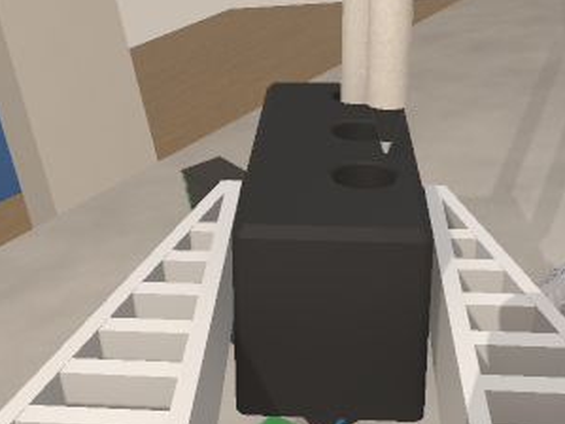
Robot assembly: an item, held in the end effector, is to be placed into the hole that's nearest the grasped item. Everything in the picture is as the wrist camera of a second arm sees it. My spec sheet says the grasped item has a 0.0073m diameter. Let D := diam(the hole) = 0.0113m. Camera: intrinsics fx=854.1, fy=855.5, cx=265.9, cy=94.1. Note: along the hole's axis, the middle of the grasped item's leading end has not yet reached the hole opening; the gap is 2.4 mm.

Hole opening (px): (364, 174)
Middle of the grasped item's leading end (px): (385, 152)
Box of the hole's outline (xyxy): [331, 161, 397, 187]
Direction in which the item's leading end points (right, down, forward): [0.01, 0.95, 0.31]
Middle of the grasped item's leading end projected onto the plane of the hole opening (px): (385, 164)
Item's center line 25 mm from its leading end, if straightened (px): (390, 12)
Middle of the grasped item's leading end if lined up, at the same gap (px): (364, 161)

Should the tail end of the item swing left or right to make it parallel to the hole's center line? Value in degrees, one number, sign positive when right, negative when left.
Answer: 0

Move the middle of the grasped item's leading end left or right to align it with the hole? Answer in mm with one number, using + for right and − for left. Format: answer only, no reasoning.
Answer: -4

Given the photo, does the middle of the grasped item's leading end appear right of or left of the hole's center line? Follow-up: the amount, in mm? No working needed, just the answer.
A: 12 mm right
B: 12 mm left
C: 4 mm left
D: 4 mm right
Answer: D

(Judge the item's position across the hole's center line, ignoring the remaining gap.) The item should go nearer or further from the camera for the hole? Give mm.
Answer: Nearer, 4 mm.

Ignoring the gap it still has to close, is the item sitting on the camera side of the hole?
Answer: No
